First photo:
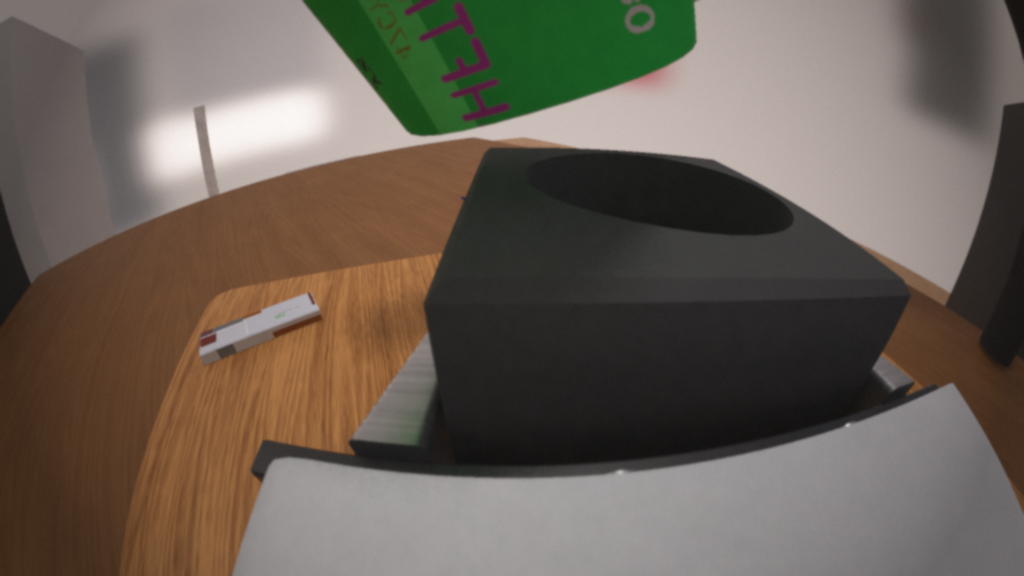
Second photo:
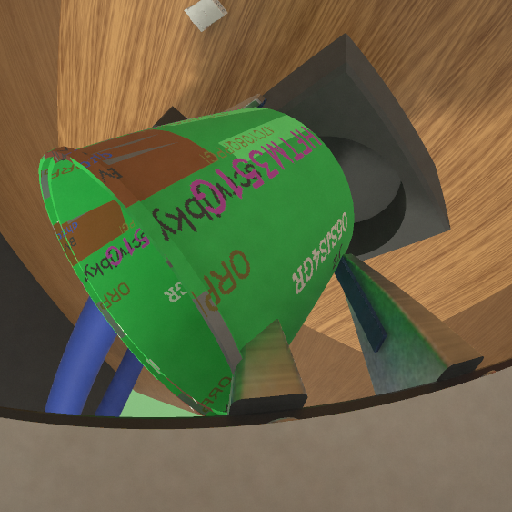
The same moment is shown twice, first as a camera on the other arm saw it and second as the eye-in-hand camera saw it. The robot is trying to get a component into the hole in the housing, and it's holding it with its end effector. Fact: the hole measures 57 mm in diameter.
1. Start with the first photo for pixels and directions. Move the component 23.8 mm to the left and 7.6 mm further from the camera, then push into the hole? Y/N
No. That move goes the wrong way. Swing the component's rear end 16 degrees to the right and 19 degrees further from the camera, pivoting on its leading end. Move the component 23.8 mm to the right and 7.6 mm further from the camera. Then push it straight in.

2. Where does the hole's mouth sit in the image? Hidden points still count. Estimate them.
(661, 180)

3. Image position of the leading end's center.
(543, 63)

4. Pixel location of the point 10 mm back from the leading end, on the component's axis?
(523, 13)

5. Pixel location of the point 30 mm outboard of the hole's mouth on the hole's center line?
(672, 36)

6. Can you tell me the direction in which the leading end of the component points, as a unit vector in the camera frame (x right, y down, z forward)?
[0.36, 0.66, 0.66]

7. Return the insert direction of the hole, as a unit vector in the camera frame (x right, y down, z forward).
[0.01, 0.85, 0.52]

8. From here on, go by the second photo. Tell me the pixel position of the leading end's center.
(270, 197)

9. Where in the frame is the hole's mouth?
(329, 205)

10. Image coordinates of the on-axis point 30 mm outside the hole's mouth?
(319, 267)

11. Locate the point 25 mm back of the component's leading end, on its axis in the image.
(211, 239)

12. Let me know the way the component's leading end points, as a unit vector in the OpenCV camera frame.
[0.73, -0.53, 0.43]

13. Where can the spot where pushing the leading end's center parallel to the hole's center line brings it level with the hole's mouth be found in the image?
(283, 157)

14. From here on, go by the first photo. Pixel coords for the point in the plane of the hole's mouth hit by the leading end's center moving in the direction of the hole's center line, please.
(542, 177)

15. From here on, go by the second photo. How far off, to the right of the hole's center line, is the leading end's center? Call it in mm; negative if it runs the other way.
-19.7

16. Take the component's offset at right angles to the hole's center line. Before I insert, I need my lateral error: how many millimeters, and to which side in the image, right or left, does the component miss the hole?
19.7 mm, left
